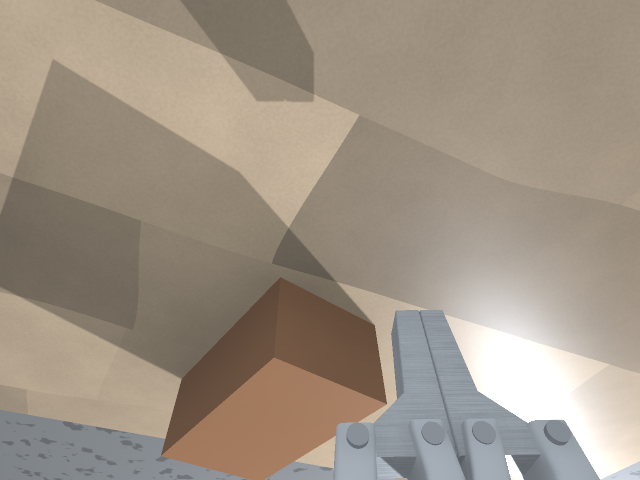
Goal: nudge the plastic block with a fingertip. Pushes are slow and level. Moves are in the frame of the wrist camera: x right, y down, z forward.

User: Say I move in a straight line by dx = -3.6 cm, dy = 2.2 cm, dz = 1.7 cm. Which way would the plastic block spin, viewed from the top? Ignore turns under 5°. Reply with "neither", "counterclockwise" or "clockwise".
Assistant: counterclockwise

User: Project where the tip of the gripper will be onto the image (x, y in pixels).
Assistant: [292, 379]

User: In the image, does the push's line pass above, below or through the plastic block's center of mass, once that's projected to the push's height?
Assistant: Above it
